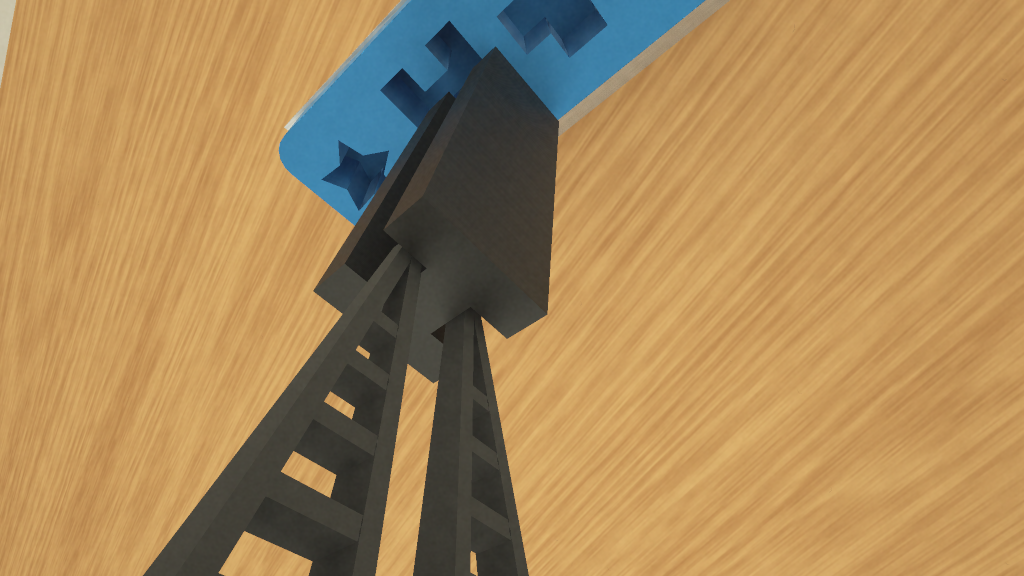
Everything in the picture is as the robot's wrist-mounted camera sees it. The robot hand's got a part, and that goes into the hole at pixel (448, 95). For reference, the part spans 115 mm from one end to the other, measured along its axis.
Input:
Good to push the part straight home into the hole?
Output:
No. Tilt the part's back end 7.0° right, pivoting on its tip. Move the part 18 mm left and 5 mm closer to the camera. Then push it straight in.
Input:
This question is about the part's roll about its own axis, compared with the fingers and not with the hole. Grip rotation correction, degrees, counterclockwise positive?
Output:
-4.7°
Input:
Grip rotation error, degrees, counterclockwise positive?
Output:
+4.7°
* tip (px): (493, 116)
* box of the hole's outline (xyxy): [387, 21, 509, 157]
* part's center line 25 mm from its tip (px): (484, 141)
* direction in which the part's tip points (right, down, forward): [0.10, -0.60, 0.79]
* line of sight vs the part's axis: 20.7°
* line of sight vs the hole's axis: 18.7°
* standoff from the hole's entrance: 3 mm
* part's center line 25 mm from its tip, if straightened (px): (493, 142)
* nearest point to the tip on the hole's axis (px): (448, 97)
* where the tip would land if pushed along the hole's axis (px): (493, 113)
